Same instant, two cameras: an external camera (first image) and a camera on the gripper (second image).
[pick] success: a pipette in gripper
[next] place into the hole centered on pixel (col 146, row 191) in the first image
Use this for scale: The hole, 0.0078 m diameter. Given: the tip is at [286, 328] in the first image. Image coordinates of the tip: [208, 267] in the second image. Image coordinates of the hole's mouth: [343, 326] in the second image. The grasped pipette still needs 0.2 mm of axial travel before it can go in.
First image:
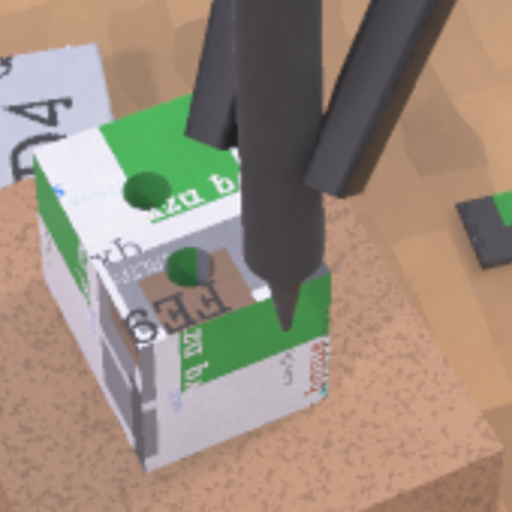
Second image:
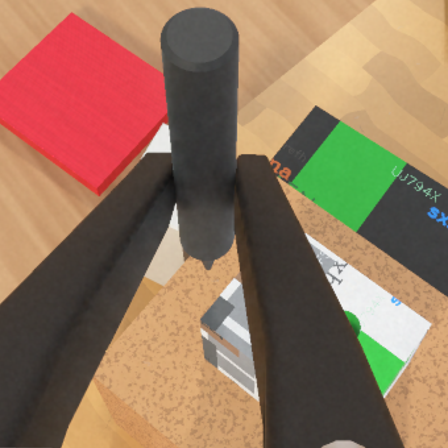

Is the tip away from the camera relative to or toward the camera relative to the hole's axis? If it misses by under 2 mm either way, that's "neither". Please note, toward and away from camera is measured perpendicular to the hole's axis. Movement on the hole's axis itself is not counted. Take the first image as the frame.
toward
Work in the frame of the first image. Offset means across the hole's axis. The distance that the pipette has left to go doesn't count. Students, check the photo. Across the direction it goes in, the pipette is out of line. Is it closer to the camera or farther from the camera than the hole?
Closer
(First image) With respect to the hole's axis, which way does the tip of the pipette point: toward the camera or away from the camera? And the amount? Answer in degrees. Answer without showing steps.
away, 1 degree
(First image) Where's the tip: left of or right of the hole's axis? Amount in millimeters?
right, 21.0 mm
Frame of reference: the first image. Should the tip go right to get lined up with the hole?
no
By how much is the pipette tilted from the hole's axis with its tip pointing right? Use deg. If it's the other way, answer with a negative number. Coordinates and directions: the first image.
1
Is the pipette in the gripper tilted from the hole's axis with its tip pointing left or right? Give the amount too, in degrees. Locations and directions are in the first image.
right, 1 degree
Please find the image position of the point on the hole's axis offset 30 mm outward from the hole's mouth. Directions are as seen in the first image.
[140, 63]
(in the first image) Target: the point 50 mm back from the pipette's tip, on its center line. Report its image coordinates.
[280, 112]
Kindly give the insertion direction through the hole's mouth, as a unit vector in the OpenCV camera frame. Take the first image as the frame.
[-0.02, 0.74, 0.67]
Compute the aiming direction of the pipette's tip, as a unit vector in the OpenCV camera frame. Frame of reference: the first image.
[0.00, 0.73, 0.68]
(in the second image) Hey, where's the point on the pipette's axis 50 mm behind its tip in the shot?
[204, 170]
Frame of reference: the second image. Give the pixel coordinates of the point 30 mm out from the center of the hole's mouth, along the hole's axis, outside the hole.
[357, 282]
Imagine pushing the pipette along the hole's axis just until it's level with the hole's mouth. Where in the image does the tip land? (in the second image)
[208, 267]
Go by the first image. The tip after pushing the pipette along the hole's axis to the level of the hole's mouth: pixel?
[286, 328]
